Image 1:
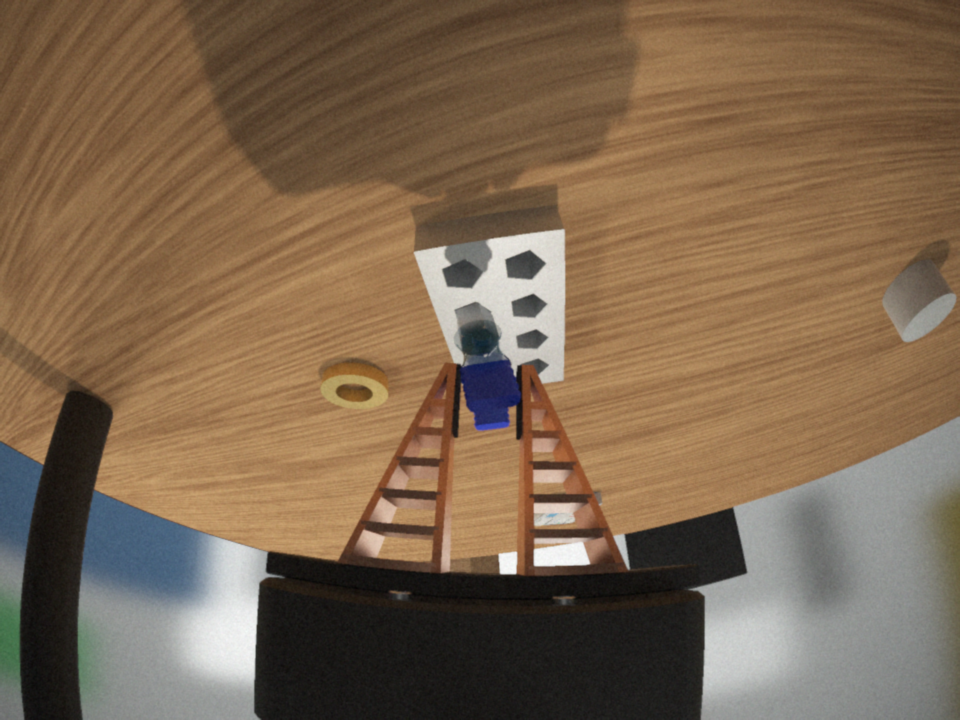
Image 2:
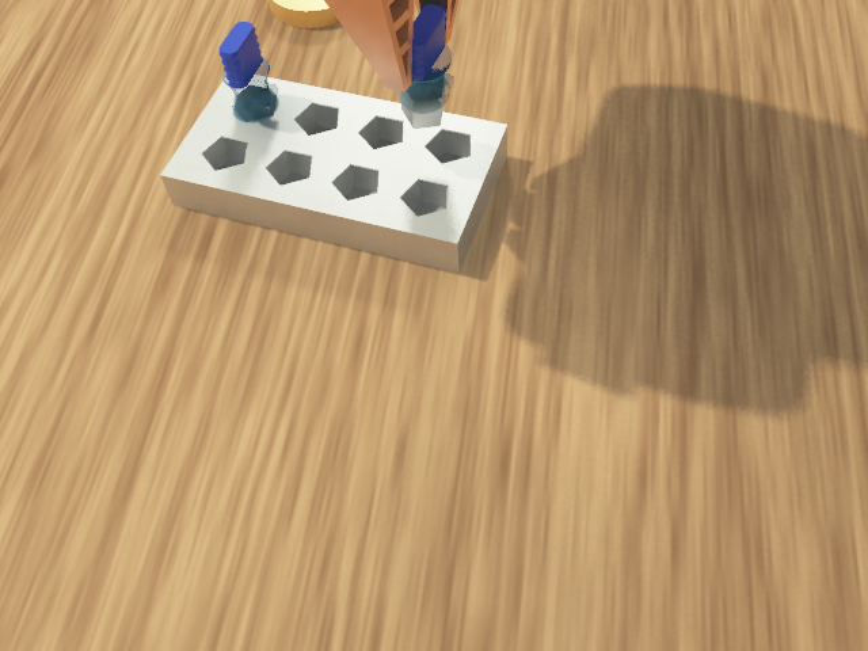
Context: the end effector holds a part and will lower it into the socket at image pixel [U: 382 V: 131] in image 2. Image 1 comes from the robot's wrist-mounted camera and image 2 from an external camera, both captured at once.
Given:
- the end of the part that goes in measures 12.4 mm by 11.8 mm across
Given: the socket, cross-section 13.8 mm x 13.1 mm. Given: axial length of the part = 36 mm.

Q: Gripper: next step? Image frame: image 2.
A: Swing the part's tail end 3 deg left and 10 deg away from the camera, pivoting on its leading end. Twist it 8 deg counterclockwise, as seen from its tail end. Move the part 12.5 mm left and 7.8 mm away from the camera. Then push it straight in.
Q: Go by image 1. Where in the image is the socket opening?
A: (472, 314)
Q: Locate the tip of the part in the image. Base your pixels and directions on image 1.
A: (472, 316)
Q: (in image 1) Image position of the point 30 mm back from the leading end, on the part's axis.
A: (490, 387)
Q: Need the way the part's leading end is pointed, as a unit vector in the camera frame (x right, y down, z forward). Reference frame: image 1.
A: [-0.18, -0.73, 0.66]
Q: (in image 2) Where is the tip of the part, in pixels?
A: (423, 113)
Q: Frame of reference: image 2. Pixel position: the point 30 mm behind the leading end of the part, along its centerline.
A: (424, 40)
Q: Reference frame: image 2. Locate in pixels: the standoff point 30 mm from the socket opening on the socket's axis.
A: (371, 51)
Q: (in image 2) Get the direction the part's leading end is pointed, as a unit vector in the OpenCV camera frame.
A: [-0.01, 0.41, 0.91]
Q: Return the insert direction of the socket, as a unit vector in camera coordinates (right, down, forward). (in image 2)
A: [0.06, 0.56, 0.83]
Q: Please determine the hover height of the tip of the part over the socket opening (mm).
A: 12.9 mm
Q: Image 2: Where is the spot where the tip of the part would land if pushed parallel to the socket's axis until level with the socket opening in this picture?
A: (426, 145)
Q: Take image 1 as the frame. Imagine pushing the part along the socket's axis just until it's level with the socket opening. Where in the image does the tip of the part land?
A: (470, 287)
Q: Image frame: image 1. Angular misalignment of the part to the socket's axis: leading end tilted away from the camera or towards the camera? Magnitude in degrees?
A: away, 8 deg
